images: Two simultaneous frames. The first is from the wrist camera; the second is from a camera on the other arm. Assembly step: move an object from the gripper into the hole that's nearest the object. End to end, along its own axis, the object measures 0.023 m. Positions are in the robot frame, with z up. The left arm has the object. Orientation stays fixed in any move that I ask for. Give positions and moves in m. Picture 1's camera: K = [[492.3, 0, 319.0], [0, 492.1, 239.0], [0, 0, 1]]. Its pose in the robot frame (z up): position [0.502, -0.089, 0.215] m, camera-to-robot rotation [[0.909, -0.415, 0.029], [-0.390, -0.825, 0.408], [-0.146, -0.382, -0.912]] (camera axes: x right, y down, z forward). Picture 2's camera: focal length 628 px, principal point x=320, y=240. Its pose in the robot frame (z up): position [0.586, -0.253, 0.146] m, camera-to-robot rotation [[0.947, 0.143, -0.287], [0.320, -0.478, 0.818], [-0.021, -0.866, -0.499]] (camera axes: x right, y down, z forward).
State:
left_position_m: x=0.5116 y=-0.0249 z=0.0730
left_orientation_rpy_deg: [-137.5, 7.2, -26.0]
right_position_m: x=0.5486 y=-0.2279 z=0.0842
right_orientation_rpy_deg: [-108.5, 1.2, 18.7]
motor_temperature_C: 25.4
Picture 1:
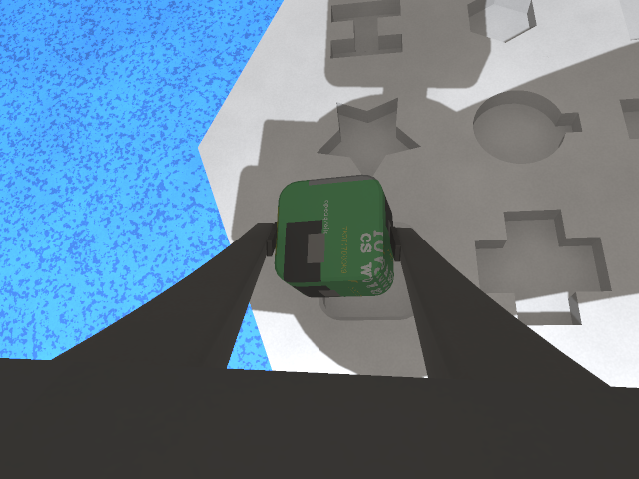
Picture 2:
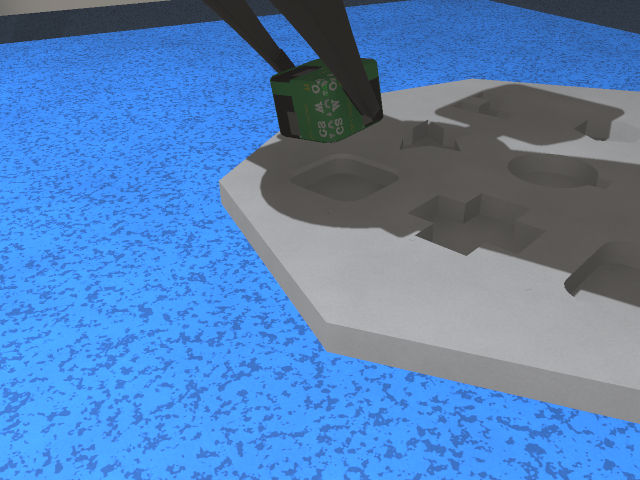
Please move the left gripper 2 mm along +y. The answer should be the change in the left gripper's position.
x=0.0000 y=0.0020 z=0.0000
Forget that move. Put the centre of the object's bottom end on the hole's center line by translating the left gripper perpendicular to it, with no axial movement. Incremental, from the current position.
x=0.0063 y=-0.0037 z=0.0000
